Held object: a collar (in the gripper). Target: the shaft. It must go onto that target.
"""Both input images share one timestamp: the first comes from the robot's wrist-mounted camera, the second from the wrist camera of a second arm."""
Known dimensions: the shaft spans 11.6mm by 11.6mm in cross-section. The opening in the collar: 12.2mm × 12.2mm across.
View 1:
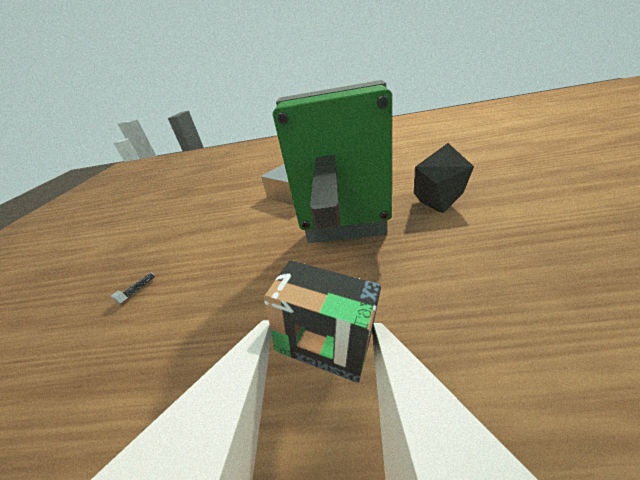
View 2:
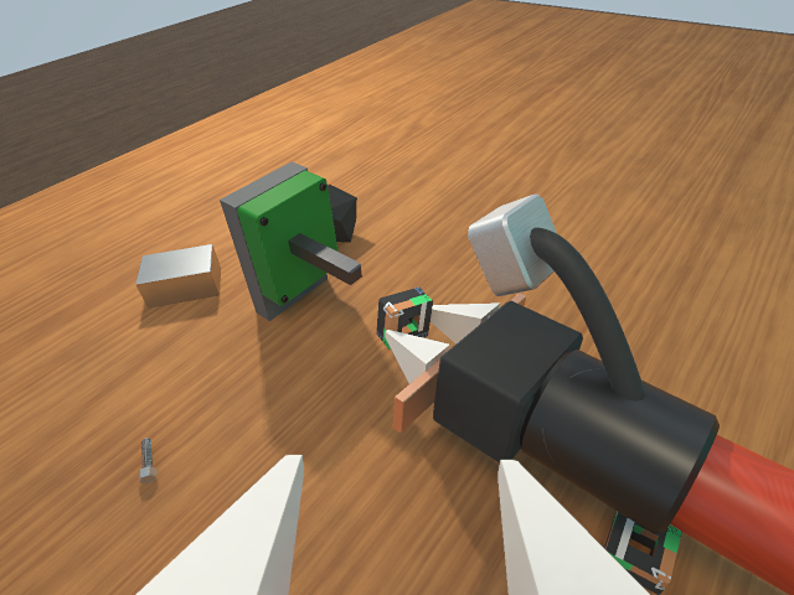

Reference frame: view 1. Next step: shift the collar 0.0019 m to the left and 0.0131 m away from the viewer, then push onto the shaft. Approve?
No. That move goes the wrong way. Swing the collar's back end 20° to the right and 2° toward the viewer, pivoting on its leading end. Turn it 9° anticlockwise, as seen from its back end. Shift the collar 0.0019 m to the left and 0.0131 m toward the viewer. Then guide it straight on.
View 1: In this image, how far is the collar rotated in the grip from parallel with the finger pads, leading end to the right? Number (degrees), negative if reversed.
20
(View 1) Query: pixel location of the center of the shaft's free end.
(325, 217)
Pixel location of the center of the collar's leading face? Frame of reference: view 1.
(331, 302)
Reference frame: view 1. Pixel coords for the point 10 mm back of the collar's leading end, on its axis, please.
(321, 325)
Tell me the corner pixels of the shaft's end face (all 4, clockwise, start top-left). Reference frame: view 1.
(313, 209), (335, 206), (338, 225), (316, 227)
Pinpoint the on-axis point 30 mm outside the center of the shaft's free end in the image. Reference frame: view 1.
(325, 264)
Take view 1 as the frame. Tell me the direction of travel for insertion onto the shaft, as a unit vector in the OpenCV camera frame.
[0.02, -0.59, 0.81]
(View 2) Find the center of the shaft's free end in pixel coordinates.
(356, 275)
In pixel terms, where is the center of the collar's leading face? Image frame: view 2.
(397, 310)
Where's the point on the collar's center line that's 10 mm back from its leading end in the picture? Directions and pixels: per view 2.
(405, 319)
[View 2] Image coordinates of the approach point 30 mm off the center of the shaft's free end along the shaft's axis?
(390, 292)
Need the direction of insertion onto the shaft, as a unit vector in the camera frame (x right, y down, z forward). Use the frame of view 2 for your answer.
[-0.77, -0.40, 0.50]
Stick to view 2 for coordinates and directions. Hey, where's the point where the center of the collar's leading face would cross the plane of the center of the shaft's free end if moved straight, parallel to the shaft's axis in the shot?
(359, 289)
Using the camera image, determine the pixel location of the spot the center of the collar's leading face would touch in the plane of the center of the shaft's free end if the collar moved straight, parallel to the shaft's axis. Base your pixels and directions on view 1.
(330, 242)
